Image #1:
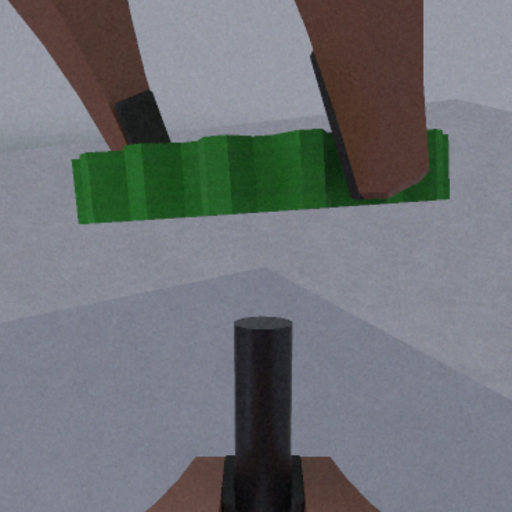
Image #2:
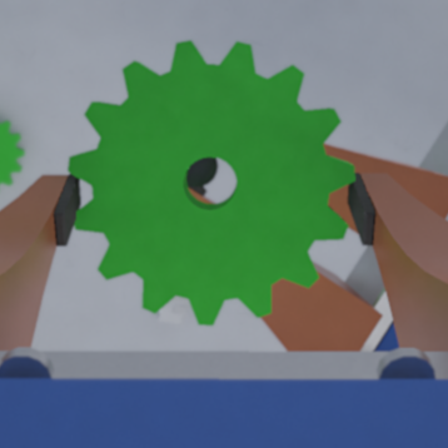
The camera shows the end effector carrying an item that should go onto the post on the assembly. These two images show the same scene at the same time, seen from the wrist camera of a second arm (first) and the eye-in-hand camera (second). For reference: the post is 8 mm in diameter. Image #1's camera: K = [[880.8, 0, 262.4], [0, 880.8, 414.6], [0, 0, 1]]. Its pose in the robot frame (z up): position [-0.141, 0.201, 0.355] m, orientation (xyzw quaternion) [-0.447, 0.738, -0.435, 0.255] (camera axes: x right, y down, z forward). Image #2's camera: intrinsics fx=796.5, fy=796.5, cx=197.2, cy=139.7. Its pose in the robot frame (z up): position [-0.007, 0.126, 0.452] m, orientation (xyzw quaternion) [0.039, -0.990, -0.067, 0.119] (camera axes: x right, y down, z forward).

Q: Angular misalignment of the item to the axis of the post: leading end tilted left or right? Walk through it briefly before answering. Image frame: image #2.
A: Leading end at (211, 178)
10 mm back along its center line: (209, 185)
If it were straight, that would be at (216, 185)
The difference has a component of 7.6 px left
At about 6.27 px/mm, that's 7.6 / 6.27 = 1.2 mm
Its tail end leans asin(1.2 / 10) = 7° that way, so its leading end points right
Answer: Right
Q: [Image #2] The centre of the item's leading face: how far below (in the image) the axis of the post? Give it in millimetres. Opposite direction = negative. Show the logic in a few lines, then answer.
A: Leading end at (211, 178), post at (197, 166)
Gap along the axis ≈ 14.8 mm
Pushed straight on, it lands at (204, 171)
Its miss has a component of 4.6 px down in the image
Scale that way ≈ 5.25 px/mm
Offset = 4.6 / 5.25 = 0.9 mm
Answer: 0.9
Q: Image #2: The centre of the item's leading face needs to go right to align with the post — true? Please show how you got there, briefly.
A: Leading end at (211, 178), post at (197, 166)
Gap along the axis ≈ 14.8 mm
Pushed straight on, it lands at (204, 171)
Its miss has a component of 7.4 px right
Scale that way ≈ 5.26 px/mm
Offset = 7.4 / 5.26 = 1.4 mm
Answer: No
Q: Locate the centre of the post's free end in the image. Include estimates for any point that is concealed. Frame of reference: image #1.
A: (263, 322)
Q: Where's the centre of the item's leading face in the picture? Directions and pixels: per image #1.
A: (263, 212)
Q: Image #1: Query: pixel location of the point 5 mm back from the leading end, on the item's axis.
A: (261, 171)
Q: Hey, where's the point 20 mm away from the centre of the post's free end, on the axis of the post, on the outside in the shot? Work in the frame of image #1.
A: (263, 169)
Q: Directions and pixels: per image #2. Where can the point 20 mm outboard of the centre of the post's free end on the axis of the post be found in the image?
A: (205, 176)
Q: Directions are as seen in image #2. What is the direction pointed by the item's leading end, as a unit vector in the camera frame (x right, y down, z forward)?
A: [0.05, -0.05, 1.00]
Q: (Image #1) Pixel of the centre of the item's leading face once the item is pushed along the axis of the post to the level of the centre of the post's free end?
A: (263, 325)
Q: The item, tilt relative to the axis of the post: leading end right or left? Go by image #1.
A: Right
